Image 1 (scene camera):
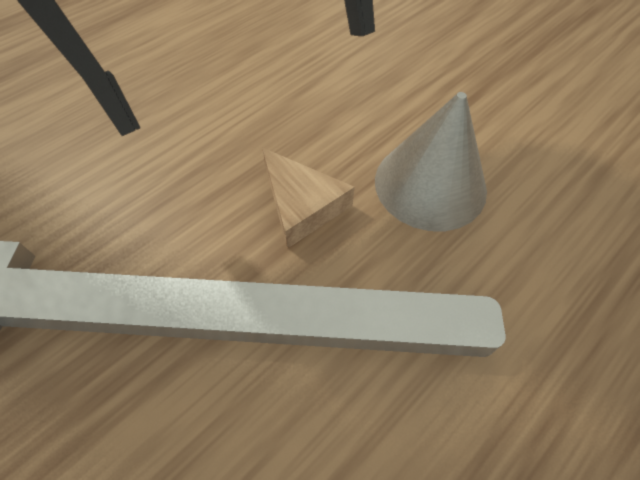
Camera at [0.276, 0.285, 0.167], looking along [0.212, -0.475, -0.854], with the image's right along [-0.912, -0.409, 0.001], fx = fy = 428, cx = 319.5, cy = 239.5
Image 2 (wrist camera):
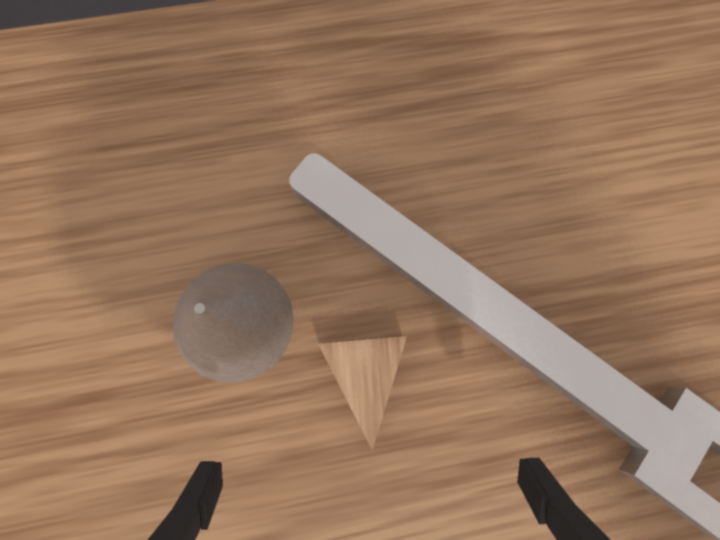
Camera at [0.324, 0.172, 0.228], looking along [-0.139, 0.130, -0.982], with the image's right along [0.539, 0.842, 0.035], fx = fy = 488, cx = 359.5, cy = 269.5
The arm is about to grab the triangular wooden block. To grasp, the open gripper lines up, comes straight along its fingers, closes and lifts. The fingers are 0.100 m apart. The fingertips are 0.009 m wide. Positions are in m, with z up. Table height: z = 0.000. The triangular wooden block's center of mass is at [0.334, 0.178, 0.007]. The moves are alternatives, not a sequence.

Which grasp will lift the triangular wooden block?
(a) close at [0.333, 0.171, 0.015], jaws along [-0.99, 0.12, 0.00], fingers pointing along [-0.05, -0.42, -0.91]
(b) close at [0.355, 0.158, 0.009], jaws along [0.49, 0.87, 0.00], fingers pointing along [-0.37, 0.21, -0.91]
(b)

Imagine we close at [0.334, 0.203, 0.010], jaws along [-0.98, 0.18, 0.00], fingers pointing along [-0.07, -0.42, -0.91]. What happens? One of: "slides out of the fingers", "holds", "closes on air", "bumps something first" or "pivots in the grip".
bumps something first
